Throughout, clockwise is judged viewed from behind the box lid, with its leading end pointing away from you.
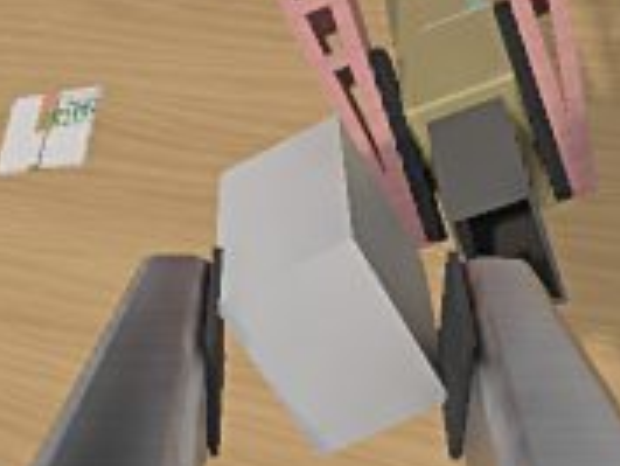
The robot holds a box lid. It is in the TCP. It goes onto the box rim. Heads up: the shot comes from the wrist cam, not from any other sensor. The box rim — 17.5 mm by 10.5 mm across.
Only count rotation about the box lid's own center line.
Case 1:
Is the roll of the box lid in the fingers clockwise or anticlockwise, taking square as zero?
Anticlockwise

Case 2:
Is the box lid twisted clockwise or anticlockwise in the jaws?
Anticlockwise
